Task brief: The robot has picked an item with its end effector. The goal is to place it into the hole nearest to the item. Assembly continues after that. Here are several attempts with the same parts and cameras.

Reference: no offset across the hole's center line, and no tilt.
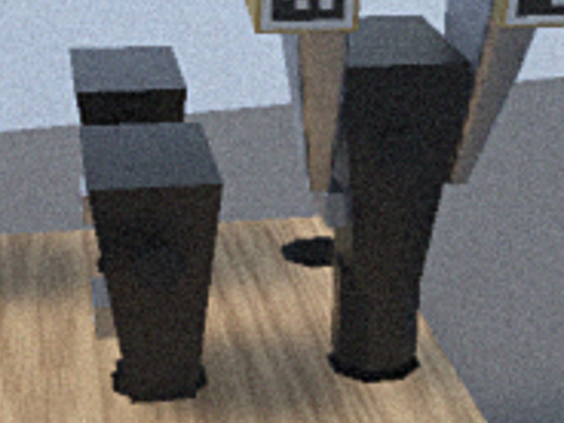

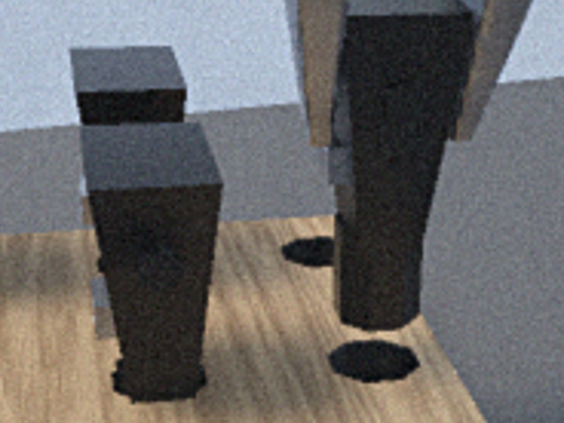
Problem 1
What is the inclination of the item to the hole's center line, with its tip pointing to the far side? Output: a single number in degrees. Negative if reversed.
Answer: 0.0
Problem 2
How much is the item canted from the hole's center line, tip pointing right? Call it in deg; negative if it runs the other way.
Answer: 0.0
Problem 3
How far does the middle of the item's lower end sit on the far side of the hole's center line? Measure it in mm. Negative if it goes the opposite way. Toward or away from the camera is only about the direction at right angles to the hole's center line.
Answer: 0
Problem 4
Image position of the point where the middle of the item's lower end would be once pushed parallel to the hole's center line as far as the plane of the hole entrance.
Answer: x=373, y=360

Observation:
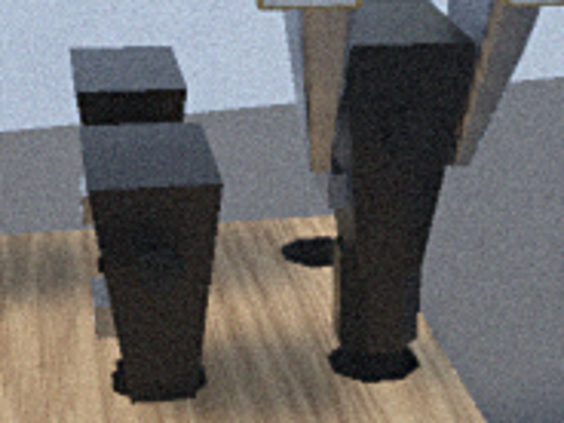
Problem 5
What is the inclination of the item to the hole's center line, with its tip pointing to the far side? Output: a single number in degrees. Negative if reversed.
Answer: +0.2
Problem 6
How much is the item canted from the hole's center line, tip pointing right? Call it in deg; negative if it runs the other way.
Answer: -0.3
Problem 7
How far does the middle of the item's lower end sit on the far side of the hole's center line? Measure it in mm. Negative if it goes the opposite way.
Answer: 0
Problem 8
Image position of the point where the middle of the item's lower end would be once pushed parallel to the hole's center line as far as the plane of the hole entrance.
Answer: x=373, y=359
